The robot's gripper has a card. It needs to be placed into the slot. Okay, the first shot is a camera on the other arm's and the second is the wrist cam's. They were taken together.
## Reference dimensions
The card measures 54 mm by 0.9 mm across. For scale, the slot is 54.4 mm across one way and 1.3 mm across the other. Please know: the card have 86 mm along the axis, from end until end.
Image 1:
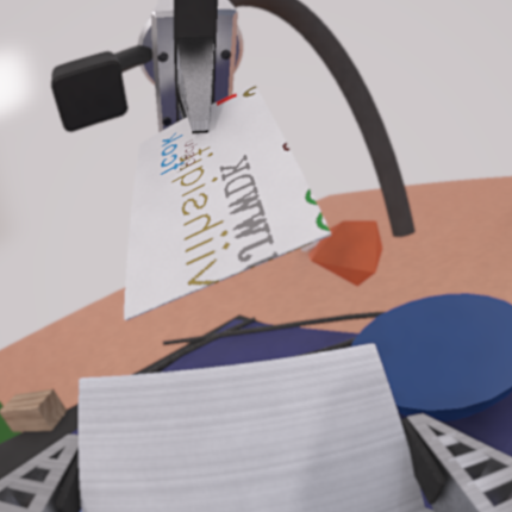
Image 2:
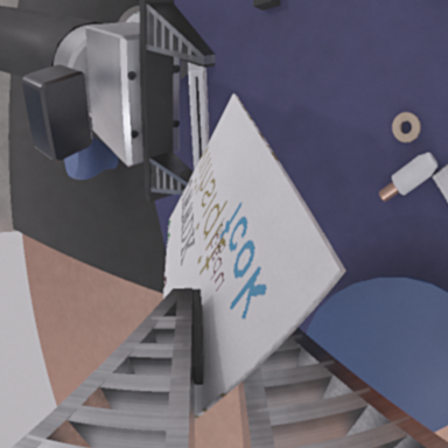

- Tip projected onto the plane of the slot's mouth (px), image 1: (231, 370)
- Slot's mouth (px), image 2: (200, 141)
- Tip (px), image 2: (200, 162)
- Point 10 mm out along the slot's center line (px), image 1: (224, 325)
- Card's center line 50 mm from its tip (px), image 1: (200, 159)
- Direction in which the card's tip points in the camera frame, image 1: [0.18, 0.78, -0.60]
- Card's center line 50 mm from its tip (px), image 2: (208, 250)
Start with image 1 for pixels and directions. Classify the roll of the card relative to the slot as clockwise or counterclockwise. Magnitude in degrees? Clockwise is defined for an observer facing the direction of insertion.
Clockwise, 28 degrees
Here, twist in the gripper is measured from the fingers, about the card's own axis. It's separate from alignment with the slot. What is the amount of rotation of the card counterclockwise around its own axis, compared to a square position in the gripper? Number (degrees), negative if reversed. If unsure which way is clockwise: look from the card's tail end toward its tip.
-28
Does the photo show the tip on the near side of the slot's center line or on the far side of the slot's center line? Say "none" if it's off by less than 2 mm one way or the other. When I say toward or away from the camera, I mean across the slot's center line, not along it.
none
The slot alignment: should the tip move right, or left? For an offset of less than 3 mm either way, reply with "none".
none
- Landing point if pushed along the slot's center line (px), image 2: (199, 141)
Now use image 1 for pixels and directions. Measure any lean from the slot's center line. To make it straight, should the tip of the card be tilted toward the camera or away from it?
The tip should be tilted 2° away from the camera.
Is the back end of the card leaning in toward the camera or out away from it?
away
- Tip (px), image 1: (217, 281)
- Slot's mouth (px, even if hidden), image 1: (231, 370)
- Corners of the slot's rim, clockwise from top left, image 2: (195, 78), (198, 78), (204, 197), (201, 197)
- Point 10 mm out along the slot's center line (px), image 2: (200, 150)
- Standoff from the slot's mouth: 21.1 mm
